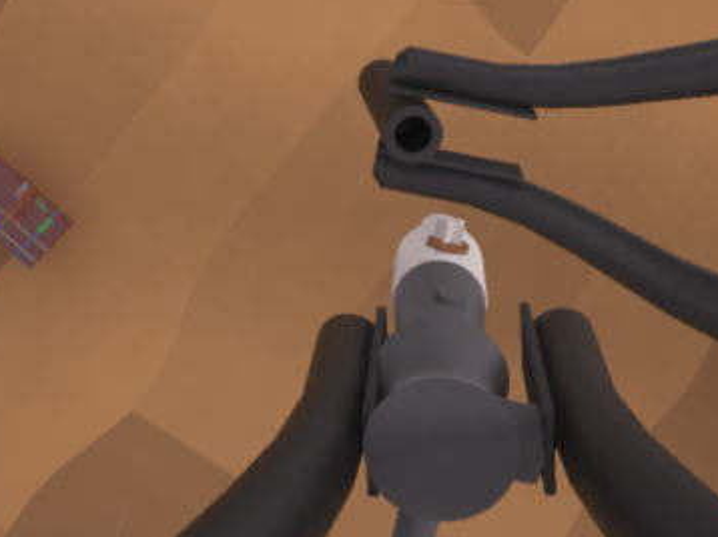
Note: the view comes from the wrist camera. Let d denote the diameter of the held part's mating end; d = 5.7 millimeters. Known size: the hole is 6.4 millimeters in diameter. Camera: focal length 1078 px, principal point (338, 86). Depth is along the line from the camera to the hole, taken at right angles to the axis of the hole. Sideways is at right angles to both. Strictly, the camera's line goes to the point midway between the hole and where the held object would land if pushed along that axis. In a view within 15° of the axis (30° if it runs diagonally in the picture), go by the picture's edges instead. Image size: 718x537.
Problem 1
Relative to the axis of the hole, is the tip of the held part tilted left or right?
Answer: Right
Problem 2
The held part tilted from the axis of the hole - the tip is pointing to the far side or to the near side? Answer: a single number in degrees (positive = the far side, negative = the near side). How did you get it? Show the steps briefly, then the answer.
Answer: Tip at (438, 231)
50 mm back along its center line: (440, 389)
If it were straight, that would be at (525, 403)
The difference has a component of 48.4 px to the near side
At about 9.03 px/mm, that's 48.4 / 9.03 = 5.4 mm
Its tail end leans asin(5.4 / 50) = 6° that way, so its tip points to the far side
Answer: 6
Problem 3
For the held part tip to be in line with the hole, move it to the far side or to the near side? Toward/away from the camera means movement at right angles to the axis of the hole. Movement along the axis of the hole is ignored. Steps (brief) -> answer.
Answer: Tip at (438, 231), hole at (413, 134)
Gap along the axis ≈ 25.2 mm
Pushed straight in, it lands at (411, 180)
Its miss has a component of 39.3 px to the far side
Scale that way ≈ 5.7 px/mm
Offset = 39.3 / 5.7 = 6.9 mm
Answer: Near side
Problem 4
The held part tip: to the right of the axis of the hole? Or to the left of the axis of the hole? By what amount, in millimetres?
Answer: 3.9 mm left
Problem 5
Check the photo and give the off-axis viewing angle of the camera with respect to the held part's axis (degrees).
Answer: 18
